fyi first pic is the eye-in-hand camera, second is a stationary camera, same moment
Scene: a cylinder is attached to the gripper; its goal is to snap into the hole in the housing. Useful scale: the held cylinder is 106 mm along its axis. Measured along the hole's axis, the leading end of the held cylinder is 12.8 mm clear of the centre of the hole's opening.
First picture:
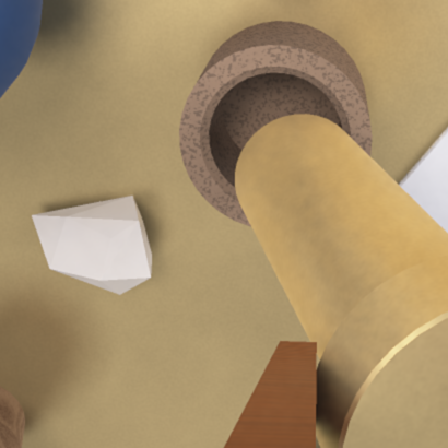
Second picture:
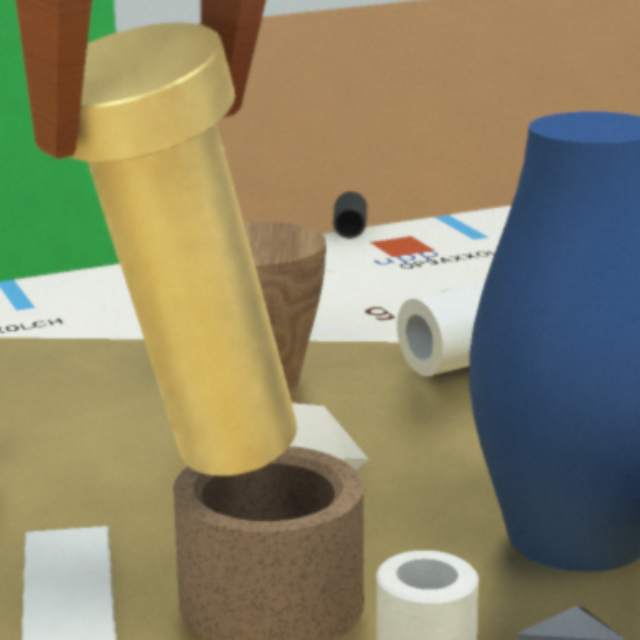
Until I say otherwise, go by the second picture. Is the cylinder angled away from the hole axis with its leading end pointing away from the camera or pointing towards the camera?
away

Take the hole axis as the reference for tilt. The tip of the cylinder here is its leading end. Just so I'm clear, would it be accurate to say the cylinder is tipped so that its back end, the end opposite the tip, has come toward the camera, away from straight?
Yes

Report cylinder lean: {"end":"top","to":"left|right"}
{"end":"top","to":"left"}

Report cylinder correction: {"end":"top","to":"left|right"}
{"end":"top","to":"right"}

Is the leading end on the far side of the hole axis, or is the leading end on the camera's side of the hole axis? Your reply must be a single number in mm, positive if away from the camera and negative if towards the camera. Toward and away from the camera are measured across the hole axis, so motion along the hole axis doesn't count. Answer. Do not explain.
-1

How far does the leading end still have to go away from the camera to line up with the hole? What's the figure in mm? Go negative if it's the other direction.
1

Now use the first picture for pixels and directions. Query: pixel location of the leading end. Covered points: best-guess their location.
[296, 173]

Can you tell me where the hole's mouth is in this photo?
[275, 141]

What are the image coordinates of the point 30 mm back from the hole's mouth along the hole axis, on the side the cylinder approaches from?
[268, 182]

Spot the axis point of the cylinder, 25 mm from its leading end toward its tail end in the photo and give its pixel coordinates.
[324, 212]

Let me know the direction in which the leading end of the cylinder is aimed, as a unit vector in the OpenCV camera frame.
[-0.25, -0.38, 0.89]

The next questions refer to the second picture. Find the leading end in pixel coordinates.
[239, 442]

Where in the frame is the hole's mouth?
[267, 485]

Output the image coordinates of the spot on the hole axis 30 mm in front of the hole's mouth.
[264, 377]

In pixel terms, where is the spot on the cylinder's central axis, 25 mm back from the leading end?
[215, 361]

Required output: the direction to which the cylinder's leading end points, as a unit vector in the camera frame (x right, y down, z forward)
[0.26, 0.84, 0.47]

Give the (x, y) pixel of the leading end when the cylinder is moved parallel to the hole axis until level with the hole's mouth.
[241, 488]

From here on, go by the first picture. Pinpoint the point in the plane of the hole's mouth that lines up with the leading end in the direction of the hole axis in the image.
[297, 157]

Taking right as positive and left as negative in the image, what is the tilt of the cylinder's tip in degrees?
-16°

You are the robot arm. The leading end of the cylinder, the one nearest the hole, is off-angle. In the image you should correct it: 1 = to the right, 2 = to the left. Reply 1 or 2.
1
